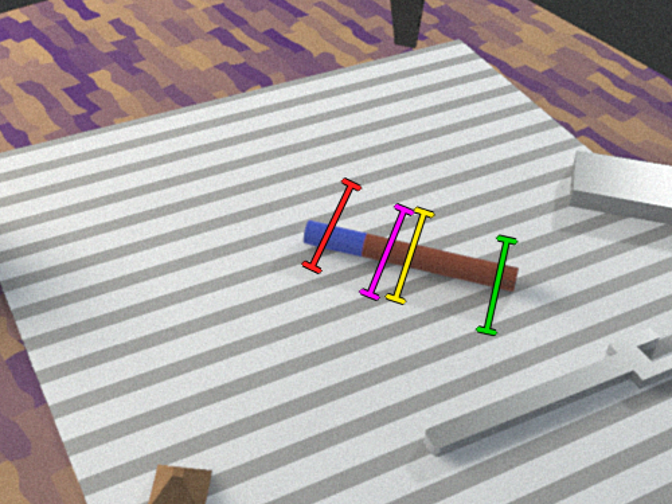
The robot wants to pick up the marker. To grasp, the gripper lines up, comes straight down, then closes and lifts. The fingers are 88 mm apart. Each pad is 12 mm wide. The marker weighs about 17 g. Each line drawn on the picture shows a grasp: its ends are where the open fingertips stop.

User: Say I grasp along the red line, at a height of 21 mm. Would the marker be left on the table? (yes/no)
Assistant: yes
